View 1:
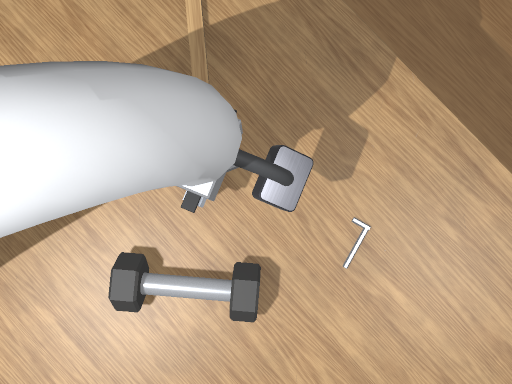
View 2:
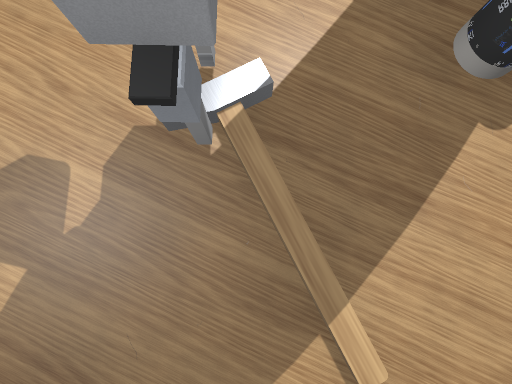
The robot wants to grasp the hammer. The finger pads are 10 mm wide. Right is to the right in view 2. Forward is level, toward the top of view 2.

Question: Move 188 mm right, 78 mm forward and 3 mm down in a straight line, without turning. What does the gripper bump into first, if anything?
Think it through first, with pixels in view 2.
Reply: Path of the gripper's tip: (206, 96) to (455, 4)
Height above the table: 13 mm to 10 mm
After 7 mm, a finger hits the hammer at (221, 122).
Answer: The hammer
